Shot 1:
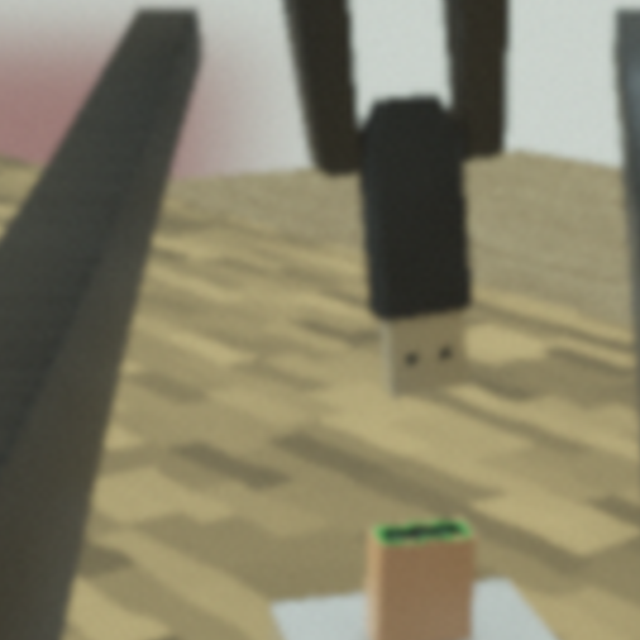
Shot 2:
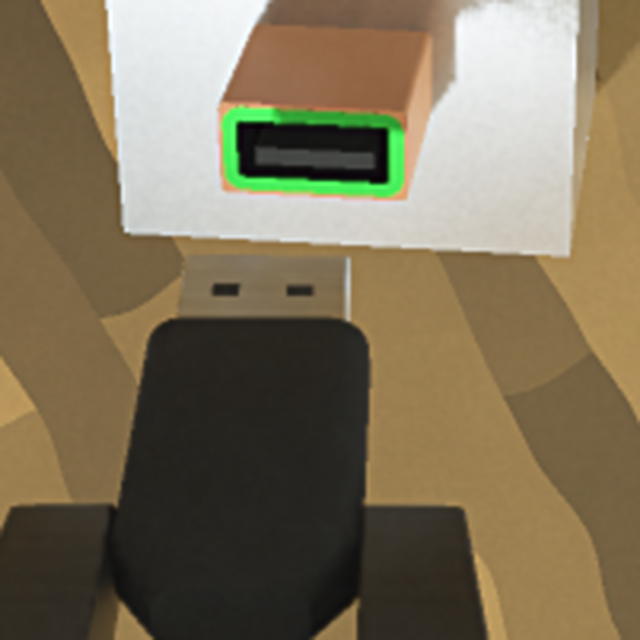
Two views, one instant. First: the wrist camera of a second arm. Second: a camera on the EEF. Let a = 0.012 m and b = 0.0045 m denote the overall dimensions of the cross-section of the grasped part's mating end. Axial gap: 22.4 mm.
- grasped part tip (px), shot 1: (427, 388)
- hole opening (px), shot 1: (422, 532)
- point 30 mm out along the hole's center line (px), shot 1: (429, 339)
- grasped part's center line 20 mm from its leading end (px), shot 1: (417, 258)
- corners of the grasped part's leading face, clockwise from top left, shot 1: (384, 390), (461, 377), (470, 386), (392, 399)
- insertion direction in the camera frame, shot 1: [-0.04, 0.99, 0.13]
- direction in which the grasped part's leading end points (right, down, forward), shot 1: [0.06, 0.99, 0.16]
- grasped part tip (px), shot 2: (268, 282)
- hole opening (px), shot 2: (313, 152)
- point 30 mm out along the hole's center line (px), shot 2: (250, 329)
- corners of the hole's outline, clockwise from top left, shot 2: (235, 119), (390, 127), (390, 184), (237, 176)
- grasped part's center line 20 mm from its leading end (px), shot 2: (252, 419)
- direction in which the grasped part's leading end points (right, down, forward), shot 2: [0.00, -0.60, 0.80]
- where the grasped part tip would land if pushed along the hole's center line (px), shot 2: (313, 153)
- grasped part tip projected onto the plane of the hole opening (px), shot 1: (422, 531)
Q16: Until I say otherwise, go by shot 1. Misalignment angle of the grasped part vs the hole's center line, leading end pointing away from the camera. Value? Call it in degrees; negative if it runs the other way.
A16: 2
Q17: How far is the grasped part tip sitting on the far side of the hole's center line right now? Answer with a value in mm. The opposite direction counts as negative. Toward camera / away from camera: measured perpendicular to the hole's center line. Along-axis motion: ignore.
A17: 0
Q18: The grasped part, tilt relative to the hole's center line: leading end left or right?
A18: right
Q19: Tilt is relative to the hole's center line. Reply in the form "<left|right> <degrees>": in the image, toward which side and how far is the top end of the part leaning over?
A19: left 6
